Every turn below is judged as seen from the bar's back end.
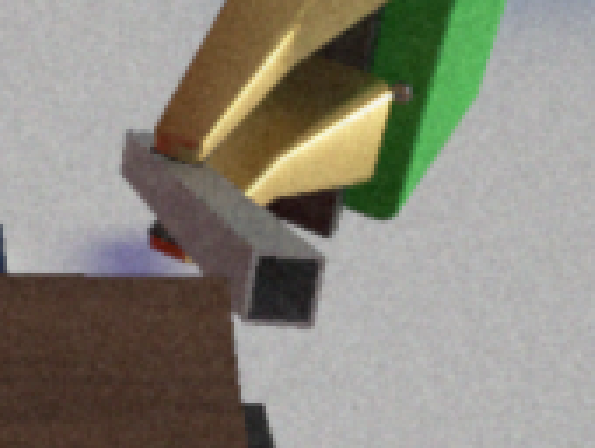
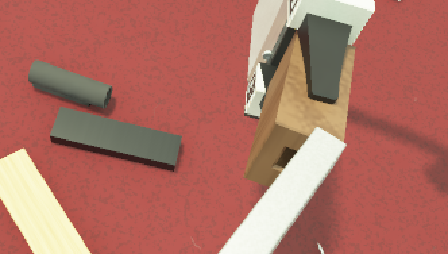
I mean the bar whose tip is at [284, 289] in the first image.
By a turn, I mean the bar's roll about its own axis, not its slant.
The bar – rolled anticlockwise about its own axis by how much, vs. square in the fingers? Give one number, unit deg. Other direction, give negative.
11
